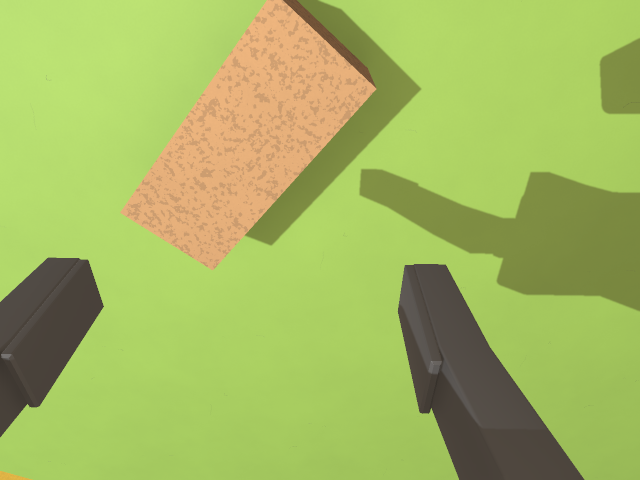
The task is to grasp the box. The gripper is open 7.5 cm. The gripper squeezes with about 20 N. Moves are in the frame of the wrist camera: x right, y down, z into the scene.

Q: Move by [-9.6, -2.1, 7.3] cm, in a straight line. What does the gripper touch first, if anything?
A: Nothing
